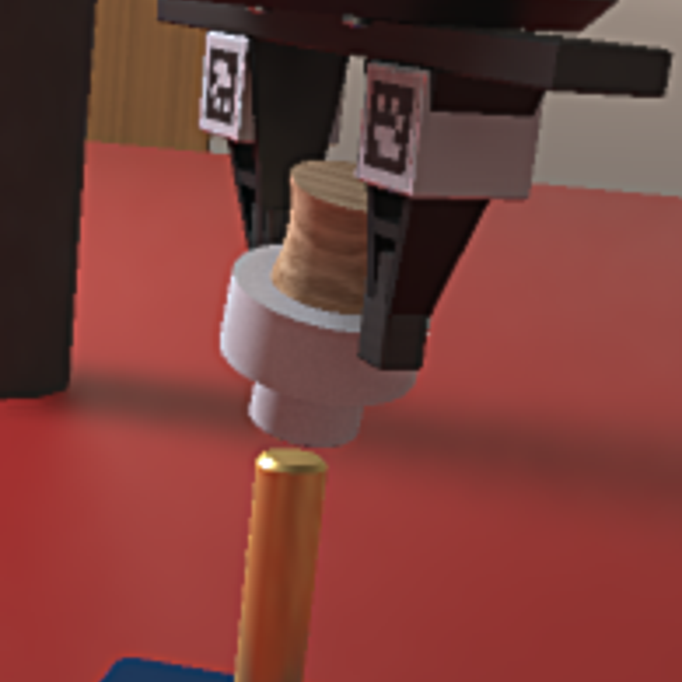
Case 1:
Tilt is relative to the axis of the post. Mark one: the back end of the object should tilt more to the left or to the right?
left
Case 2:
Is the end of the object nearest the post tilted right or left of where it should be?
left
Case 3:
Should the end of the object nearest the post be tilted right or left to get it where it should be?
right
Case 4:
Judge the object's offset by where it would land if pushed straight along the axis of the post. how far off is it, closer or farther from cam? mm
farther, 3.4 mm
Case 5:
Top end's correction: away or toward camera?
away
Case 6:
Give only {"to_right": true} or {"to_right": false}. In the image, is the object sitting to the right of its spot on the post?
{"to_right": true}
